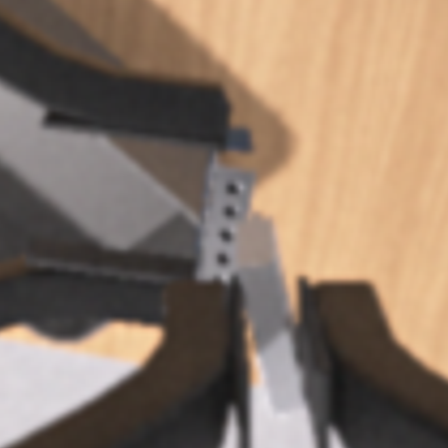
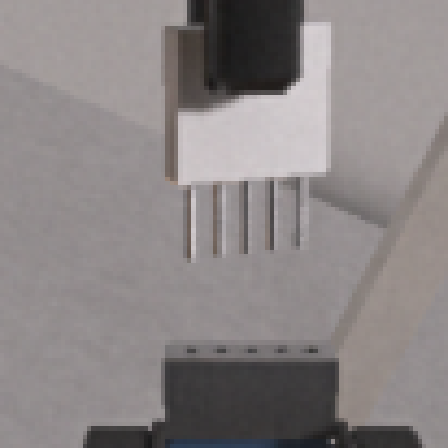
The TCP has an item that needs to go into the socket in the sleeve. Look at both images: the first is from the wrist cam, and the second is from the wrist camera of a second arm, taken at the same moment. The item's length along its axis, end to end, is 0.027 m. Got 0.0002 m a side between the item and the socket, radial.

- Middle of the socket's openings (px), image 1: [226, 236]
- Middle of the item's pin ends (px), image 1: [268, 264]
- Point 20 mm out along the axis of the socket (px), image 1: [228, 285]
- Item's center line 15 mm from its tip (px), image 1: [270, 303]
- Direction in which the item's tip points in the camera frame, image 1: [0.07, -0.21, 0.97]
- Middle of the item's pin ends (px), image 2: [246, 252]
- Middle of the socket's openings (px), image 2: [250, 349]
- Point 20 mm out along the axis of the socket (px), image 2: [252, 180]
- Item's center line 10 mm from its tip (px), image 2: [247, 169]
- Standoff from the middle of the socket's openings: 10 mm
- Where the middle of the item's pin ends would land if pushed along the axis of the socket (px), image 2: [245, 336]
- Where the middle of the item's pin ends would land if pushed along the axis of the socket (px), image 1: [264, 239]
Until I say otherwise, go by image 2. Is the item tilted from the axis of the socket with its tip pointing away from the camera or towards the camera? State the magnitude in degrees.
2° away
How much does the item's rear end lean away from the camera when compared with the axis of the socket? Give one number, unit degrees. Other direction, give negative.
-2
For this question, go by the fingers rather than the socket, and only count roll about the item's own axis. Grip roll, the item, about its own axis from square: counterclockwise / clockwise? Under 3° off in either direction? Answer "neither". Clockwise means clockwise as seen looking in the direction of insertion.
Counterclockwise
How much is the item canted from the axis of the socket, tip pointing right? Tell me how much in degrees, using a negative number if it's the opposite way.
+1
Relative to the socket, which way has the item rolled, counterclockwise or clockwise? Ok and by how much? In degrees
21° counterclockwise
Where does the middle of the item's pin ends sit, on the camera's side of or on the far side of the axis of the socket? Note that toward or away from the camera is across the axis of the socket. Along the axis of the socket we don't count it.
Far side
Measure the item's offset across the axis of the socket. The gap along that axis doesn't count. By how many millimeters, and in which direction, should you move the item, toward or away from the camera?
6 mm toward the camera
